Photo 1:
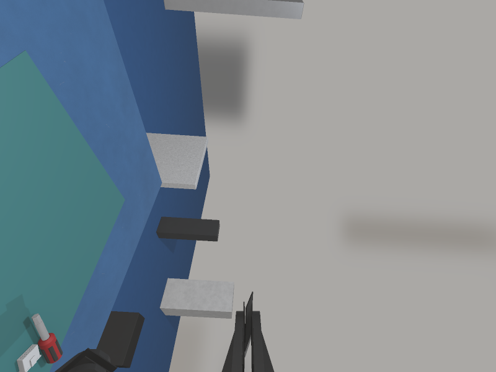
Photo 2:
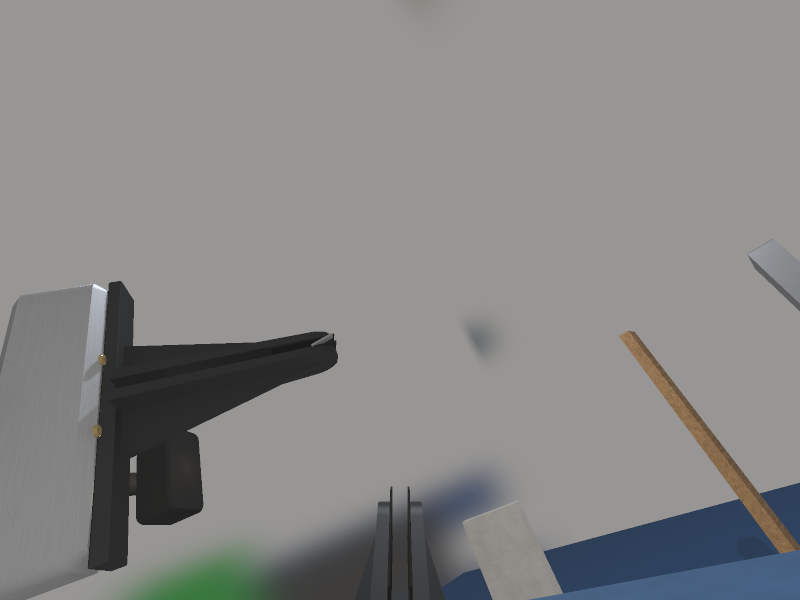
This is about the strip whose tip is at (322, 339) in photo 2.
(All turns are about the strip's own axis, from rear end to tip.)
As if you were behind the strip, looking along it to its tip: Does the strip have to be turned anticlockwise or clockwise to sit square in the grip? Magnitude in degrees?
17 degrees anticlockwise
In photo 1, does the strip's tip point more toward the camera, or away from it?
away
